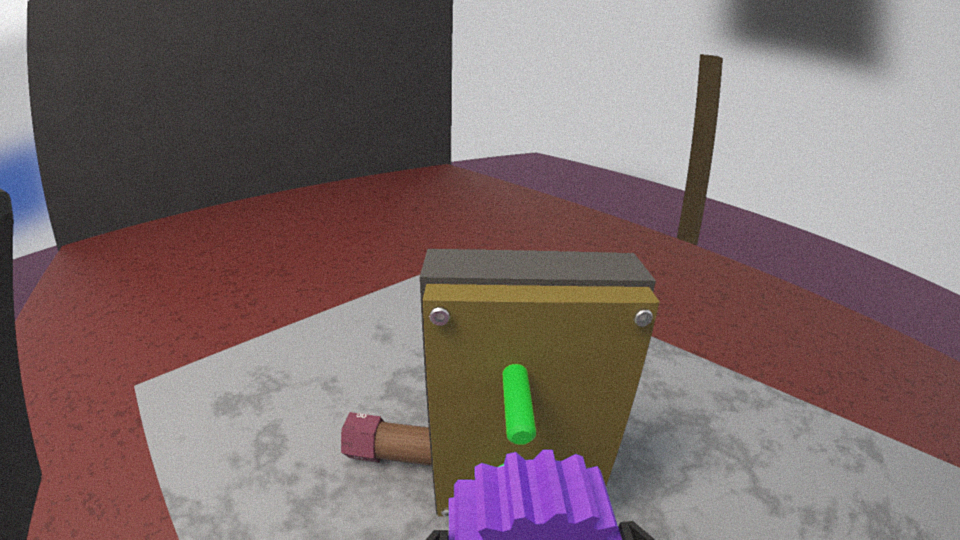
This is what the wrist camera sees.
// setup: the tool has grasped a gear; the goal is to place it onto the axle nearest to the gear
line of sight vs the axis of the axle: 47°
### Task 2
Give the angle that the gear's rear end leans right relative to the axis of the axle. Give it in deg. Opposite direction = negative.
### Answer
2
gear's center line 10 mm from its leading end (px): [532, 532]
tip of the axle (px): [521, 437]
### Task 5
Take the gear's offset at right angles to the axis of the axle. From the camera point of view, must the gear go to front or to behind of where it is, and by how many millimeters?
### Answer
To behind, 3.2 mm
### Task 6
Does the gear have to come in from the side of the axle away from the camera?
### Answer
No
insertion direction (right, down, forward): [0.00, -0.42, 0.91]
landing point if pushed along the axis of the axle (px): [521, 430]
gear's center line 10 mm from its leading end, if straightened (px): [531, 533]
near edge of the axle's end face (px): [521, 431]
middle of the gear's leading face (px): [527, 500]
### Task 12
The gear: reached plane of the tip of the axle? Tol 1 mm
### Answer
no
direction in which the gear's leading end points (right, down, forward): [-0.04, -0.42, 0.91]
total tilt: 2°
